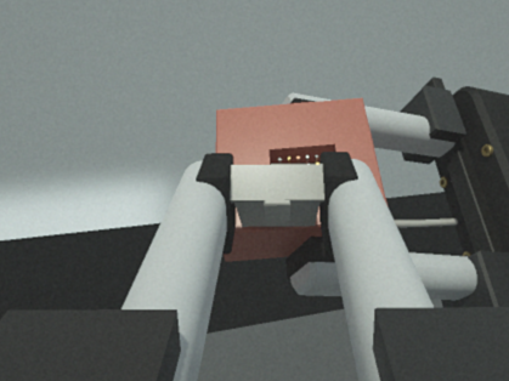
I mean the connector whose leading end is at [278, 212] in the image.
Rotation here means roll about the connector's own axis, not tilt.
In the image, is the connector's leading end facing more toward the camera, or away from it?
Away
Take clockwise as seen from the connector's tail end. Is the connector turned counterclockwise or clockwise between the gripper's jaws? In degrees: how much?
0°
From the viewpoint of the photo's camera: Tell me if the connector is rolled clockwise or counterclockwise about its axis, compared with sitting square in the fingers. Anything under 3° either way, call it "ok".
ok
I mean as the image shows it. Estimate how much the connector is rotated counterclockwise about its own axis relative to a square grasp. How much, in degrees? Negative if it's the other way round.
0
